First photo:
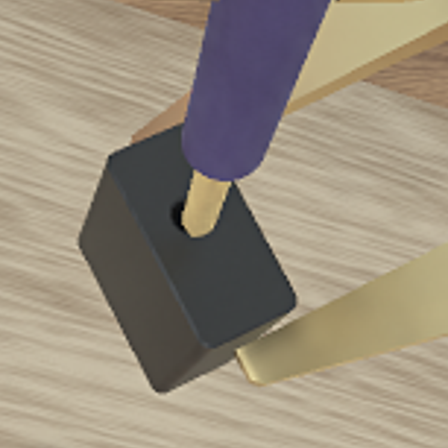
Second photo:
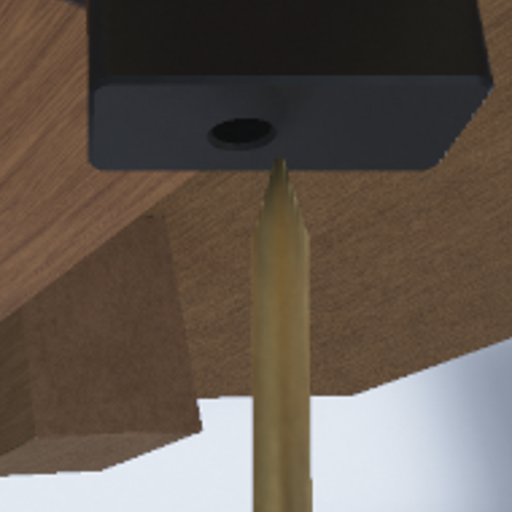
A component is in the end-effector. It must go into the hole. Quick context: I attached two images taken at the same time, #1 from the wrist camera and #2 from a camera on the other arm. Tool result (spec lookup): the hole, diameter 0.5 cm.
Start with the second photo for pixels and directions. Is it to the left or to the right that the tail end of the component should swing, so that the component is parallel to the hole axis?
Right
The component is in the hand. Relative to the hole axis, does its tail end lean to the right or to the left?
Left
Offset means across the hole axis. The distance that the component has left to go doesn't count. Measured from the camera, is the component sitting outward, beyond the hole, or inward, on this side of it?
Outward
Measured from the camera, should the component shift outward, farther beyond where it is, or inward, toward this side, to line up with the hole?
Inward
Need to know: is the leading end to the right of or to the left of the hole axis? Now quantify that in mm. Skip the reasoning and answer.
Right, 3.0 mm
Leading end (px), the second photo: (279, 158)
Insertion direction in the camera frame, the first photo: [-0.15, 0.22, 0.96]
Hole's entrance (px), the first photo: (189, 214)
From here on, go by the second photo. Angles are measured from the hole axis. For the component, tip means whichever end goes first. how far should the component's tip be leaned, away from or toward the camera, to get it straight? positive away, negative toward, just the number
+5°
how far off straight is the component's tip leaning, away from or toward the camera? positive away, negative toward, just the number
-5°
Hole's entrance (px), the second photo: (241, 135)
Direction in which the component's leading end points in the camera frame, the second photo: [0.06, -0.95, 0.32]
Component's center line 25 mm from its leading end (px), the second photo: (281, 452)
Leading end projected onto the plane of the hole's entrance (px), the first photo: (191, 238)
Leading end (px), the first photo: (193, 235)
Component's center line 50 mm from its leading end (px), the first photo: (246, 73)
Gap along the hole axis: 1.5 mm
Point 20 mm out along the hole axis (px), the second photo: (258, 360)
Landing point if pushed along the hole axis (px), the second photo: (277, 143)
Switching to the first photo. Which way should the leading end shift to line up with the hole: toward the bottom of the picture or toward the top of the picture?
Up
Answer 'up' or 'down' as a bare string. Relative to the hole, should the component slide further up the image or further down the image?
up
